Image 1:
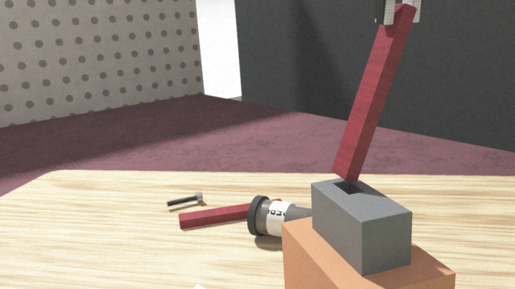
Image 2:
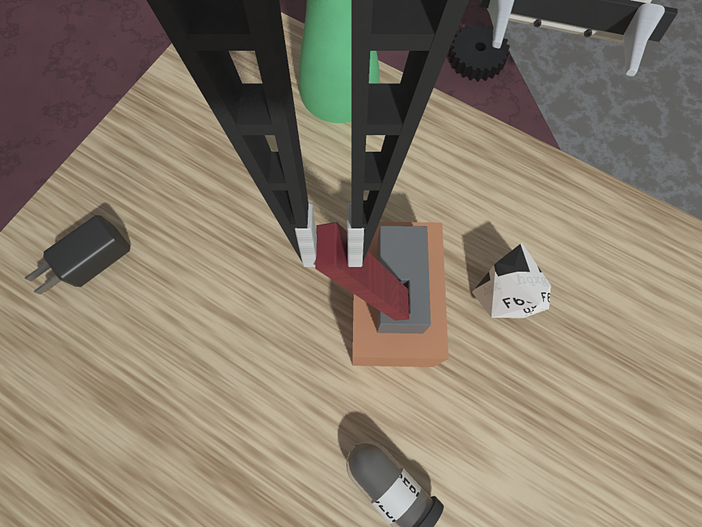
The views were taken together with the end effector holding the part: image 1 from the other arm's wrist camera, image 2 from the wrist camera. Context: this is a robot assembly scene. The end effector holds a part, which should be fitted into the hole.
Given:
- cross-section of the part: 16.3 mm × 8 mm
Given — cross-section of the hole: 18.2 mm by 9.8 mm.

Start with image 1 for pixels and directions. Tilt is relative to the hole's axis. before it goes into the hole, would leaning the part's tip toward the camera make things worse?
yes

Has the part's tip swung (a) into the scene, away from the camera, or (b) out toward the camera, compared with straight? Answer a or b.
b

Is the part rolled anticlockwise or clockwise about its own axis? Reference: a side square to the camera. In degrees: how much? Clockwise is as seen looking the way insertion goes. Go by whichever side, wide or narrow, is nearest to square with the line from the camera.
anticlockwise, 34 deg
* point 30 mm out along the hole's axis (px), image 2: (406, 281)
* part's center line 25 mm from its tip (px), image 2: (387, 294)

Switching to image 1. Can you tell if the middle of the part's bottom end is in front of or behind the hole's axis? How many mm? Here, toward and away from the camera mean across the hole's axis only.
behind, 5 mm

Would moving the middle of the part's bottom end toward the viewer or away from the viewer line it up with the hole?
toward
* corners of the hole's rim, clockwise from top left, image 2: (391, 279), (408, 280), (409, 312), (391, 312)
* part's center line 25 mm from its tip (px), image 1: (357, 135)
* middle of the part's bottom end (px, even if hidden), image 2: (401, 305)
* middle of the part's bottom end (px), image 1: (343, 176)
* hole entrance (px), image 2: (400, 295)
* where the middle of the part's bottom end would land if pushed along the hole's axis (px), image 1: (343, 183)

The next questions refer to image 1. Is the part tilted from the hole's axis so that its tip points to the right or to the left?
left

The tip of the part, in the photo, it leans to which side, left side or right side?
left
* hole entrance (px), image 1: (349, 187)
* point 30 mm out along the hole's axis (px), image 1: (348, 135)
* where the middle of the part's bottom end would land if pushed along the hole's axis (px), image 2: (400, 306)
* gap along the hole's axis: 4 mm
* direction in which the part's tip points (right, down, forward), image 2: [0.37, 0.29, 0.88]
